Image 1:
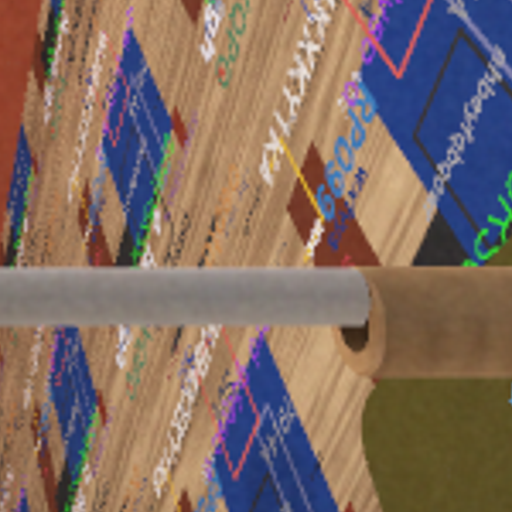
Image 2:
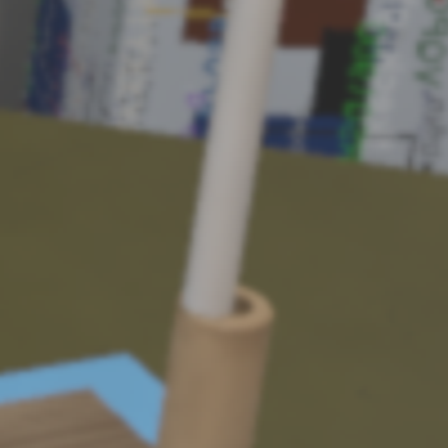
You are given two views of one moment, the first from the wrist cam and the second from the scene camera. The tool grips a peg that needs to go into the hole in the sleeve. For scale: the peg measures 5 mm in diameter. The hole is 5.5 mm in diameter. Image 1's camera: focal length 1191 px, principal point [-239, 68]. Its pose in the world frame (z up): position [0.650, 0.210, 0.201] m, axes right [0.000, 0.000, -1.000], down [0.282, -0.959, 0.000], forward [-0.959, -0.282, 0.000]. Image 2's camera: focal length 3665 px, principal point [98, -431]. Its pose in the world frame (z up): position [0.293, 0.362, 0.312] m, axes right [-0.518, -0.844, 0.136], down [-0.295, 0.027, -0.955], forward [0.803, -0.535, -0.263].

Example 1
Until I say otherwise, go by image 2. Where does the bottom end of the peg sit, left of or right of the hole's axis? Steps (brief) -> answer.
Leading end at [207, 305], hole at [226, 303]
Gap along the axis ≈ 0.2 mm
Pushed straight in, it lands at [207, 306]
Its miss has a component of 18.1 px left
Scale that way ≈ 10.16 px/mm
Offset = 18.1 / 10.16 = 1.8 mm
=> left
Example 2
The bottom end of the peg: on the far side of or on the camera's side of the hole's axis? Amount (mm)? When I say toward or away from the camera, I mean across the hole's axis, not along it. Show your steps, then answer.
Image 2: leading end at [207, 305], hole at [226, 303]
Image 1: leading end at [355, 297], hole at [353, 321]
Let g be the gap along the axis, d the offset away from image 2's camera, and s the offset to the right in image 2
s ≈ -1.8 mm
In image 2 it looks -0.5 mm out along the axis: 0.9 g + 0.44 d = -0.5
In image 1 it looks -2.0 mm across the axis (down is positive): 0.91 d + 0.41 s = -2.0
Solving: g = 0.1 mm, d = -1.4 mm
=> 1.4 mm to the camera's side
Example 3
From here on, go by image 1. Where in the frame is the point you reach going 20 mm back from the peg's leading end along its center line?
[126, 297]
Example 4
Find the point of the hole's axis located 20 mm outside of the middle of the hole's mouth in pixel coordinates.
[126, 321]
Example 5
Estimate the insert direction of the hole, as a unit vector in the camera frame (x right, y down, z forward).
[1.00, 0.00, 0.00]
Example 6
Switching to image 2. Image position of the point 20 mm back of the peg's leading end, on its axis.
[237, 119]
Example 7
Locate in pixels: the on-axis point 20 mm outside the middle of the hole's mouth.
[256, 117]
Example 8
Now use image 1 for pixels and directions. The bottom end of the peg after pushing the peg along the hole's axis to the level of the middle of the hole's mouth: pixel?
[357, 297]
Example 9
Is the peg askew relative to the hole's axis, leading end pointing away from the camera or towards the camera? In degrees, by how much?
0°
